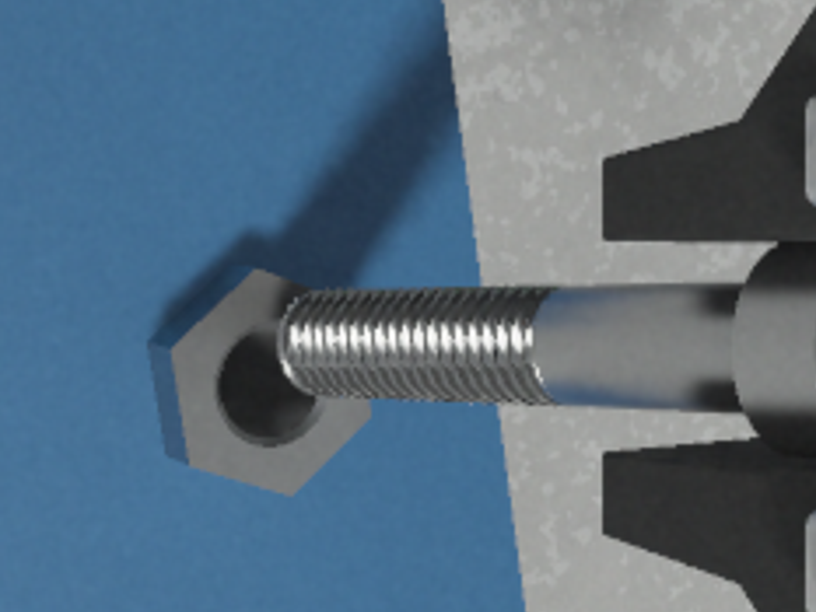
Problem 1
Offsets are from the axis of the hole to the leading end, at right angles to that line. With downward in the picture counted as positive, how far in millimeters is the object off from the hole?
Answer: -5 mm
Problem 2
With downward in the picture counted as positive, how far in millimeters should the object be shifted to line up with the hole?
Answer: +5 mm
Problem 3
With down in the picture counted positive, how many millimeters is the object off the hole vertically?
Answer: -5 mm
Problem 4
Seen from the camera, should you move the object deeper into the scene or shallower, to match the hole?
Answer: Shallower
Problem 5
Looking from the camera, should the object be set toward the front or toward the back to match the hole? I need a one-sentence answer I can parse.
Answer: It should be set toward the front.
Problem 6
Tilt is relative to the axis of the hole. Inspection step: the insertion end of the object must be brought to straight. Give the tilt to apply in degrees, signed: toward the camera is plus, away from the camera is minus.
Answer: -11°
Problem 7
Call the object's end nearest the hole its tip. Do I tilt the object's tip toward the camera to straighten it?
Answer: No.
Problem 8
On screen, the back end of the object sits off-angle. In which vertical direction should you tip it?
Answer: Down
